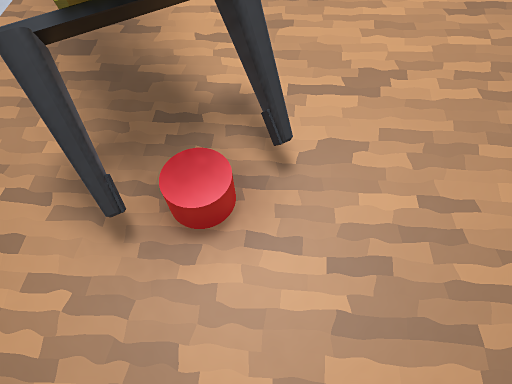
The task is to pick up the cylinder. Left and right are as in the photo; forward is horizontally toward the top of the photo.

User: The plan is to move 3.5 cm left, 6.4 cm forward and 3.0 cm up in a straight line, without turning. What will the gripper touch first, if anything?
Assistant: Nothing
